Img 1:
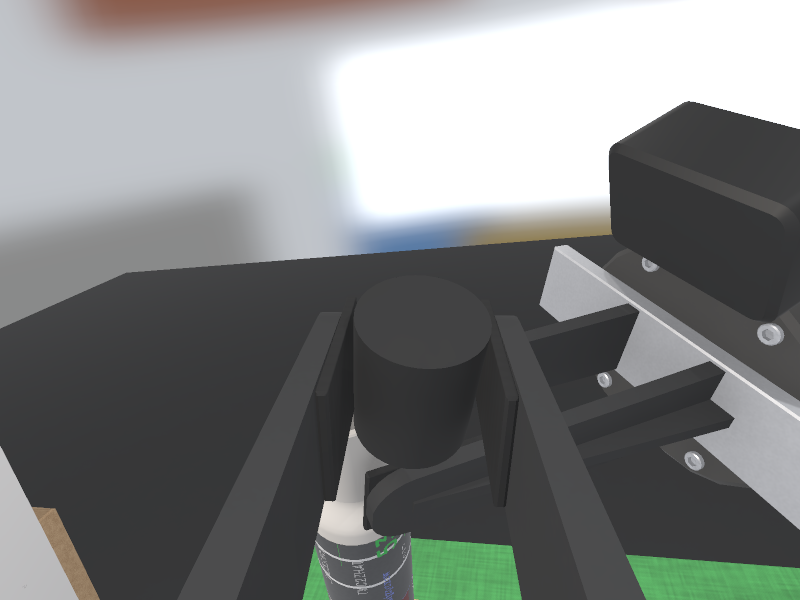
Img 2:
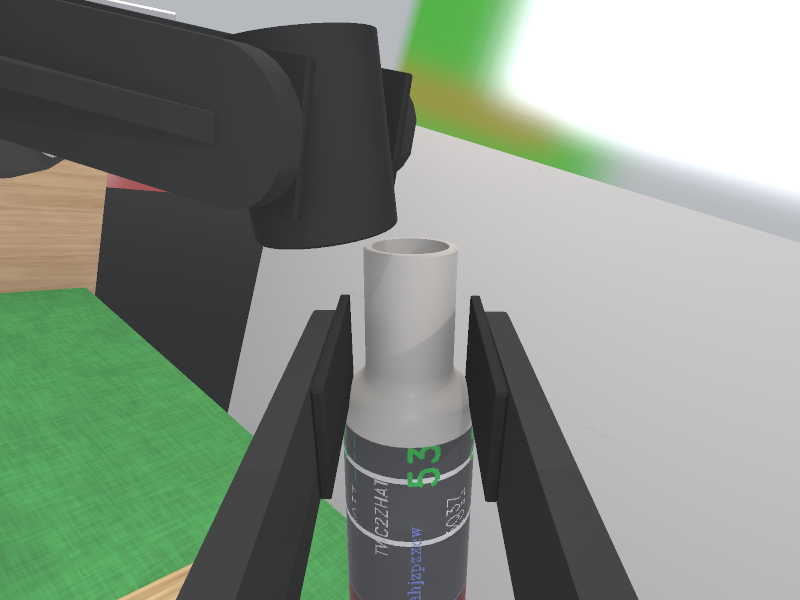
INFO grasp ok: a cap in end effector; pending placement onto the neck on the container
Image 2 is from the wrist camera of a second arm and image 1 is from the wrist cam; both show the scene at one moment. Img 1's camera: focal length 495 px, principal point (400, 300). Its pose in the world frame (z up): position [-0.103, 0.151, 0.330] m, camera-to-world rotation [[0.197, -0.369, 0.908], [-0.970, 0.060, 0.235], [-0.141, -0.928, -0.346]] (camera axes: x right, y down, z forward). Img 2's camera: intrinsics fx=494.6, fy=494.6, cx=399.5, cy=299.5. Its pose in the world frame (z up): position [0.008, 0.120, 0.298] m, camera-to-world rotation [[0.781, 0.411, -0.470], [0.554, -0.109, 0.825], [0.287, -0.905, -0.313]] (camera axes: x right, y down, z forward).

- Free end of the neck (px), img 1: (342, 406)
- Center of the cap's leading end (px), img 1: (410, 418)
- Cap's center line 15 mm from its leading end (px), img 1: (417, 357)
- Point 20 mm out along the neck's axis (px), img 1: (329, 321)
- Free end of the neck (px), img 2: (410, 245)
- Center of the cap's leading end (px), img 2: (327, 229)
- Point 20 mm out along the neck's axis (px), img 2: (411, 105)
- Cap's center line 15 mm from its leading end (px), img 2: (308, 111)
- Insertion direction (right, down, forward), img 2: [0.00, 0.95, 0.31]
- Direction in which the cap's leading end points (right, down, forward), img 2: [0.11, 0.93, 0.36]
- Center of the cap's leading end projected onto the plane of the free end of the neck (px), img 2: (328, 257)
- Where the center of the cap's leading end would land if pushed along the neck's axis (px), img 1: (411, 433)

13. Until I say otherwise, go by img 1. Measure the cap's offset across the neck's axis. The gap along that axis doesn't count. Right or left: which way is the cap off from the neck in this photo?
It's off to the right.

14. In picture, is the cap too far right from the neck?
Yes

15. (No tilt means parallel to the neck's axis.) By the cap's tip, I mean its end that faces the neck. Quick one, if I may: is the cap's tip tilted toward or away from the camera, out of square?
Away

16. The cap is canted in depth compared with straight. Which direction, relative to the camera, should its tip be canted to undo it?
Toward the camera

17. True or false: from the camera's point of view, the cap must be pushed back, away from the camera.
True

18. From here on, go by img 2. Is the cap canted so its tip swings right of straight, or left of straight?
Right

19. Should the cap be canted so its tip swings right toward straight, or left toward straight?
Left

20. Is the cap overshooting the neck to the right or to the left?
left

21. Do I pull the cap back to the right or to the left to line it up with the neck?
right
